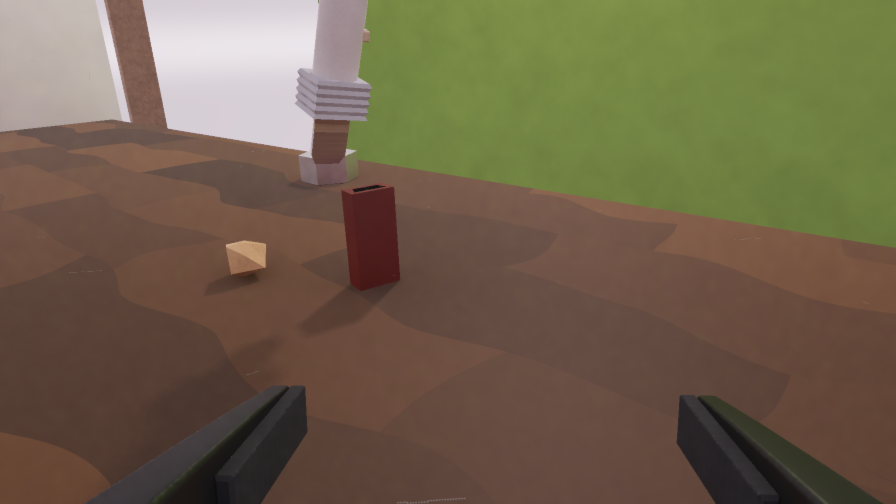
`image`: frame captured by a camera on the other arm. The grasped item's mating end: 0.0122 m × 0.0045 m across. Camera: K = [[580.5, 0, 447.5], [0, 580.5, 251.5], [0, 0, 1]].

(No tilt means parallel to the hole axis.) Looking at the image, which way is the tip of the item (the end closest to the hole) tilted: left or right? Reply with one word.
left
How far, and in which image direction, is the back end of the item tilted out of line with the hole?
12° to the right
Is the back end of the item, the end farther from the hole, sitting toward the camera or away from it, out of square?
Toward the camera
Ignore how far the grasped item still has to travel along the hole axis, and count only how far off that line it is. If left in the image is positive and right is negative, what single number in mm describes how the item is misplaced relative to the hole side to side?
+13.6 mm
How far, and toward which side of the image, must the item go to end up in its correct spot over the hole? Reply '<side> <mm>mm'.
right 13.6mm
